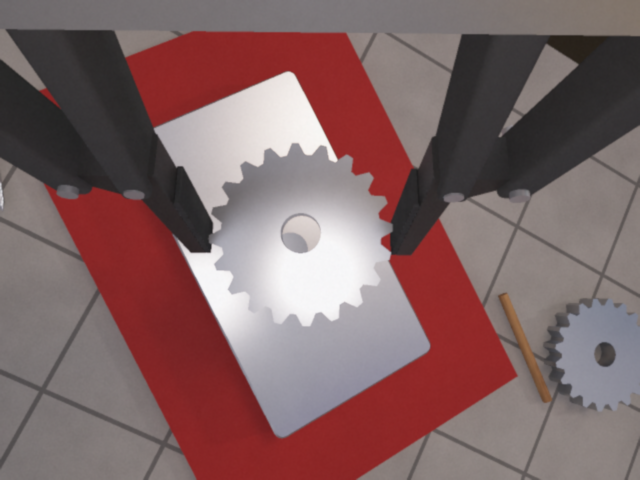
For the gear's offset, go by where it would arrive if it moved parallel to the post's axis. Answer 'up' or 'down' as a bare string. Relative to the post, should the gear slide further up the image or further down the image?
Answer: down

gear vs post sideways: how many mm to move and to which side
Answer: 1.1 mm, left

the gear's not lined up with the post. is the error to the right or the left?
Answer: to the right

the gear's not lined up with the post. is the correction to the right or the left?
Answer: to the left

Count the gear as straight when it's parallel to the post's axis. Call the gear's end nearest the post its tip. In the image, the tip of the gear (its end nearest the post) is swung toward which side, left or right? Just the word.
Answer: right

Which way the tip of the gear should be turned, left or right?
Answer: It should be turned to the left.
